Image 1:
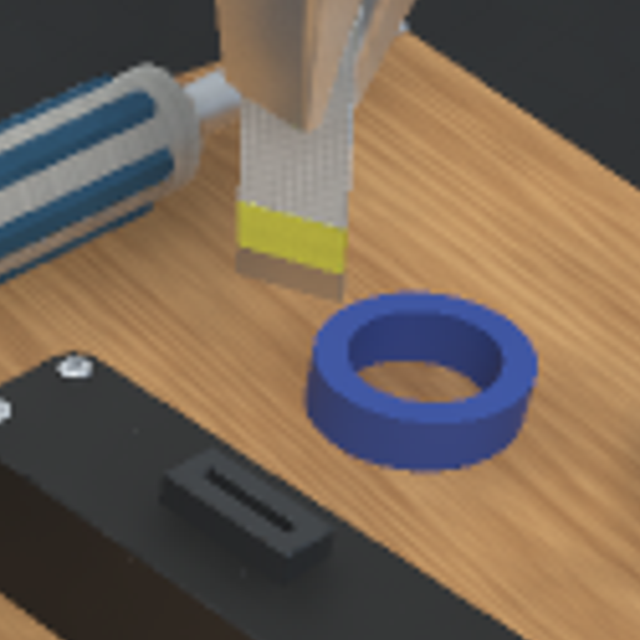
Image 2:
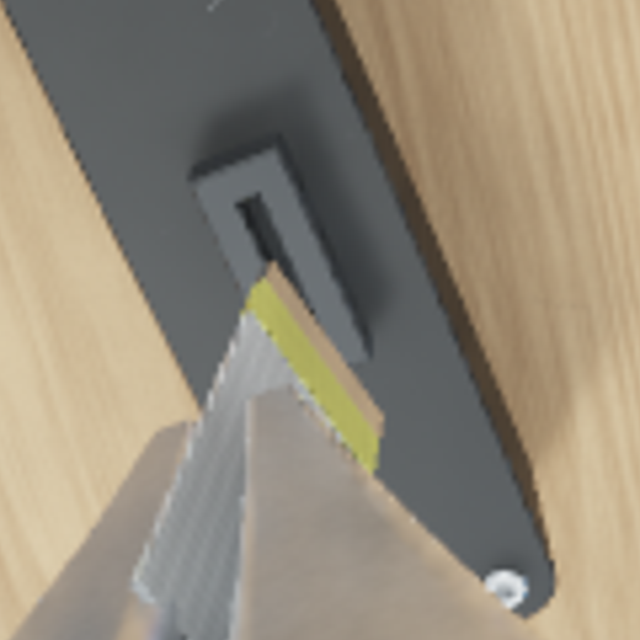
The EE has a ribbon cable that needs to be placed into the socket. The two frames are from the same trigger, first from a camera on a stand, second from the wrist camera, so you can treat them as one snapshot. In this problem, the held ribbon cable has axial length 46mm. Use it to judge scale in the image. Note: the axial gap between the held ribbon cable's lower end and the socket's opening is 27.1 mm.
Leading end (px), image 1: (289, 286)
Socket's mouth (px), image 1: (248, 498)
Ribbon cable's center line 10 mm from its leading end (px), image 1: (292, 213)
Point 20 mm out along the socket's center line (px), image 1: (273, 369)
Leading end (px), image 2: (323, 343)
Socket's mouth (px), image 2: (282, 274)
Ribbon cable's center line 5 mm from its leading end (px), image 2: (315, 369)
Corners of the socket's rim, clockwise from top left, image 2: (238, 203), (258, 195), (325, 342), (305, 349)
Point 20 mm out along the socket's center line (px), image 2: (277, 374)
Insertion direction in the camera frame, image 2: [0.03, -0.30, 0.95]
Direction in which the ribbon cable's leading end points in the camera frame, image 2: [0.13, -0.24, 0.96]
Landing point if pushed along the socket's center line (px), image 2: (321, 210)
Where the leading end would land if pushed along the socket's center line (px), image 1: (255, 465)
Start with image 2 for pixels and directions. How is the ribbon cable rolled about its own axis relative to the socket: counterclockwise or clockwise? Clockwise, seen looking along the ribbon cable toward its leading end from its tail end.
Counterclockwise
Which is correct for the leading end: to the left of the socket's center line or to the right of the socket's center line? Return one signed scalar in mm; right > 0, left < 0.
3.4
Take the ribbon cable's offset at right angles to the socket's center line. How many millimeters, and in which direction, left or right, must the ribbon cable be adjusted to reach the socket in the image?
3.4 mm, left
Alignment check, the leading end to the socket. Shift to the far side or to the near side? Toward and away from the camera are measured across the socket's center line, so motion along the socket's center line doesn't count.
Far side
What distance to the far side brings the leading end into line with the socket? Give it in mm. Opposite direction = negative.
6.2
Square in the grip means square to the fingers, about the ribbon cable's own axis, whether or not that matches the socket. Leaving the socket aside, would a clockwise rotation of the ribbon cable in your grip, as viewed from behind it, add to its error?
No
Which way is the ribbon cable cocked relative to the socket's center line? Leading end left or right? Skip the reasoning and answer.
Right
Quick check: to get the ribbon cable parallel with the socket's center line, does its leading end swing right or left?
Left
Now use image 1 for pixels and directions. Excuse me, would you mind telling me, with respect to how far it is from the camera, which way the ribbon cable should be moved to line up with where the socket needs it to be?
Nearer the camera
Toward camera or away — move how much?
7.1 mm toward the camera.
